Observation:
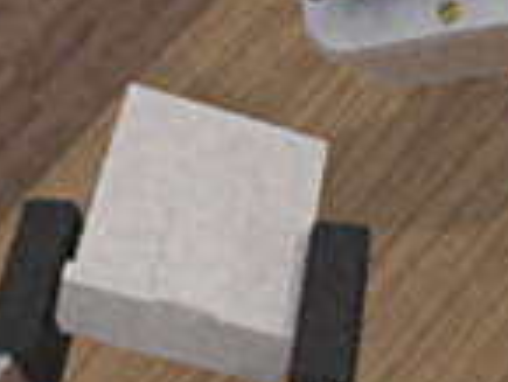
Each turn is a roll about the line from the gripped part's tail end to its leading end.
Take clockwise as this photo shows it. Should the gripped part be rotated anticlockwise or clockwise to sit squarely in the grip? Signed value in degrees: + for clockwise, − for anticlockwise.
-19

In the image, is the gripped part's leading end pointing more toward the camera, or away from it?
Away

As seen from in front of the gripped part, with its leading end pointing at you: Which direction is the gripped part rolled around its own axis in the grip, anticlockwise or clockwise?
Anticlockwise

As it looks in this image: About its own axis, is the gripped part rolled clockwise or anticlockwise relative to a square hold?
Clockwise

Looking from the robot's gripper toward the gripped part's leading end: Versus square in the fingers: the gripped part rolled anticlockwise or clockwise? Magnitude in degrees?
Clockwise, 19°
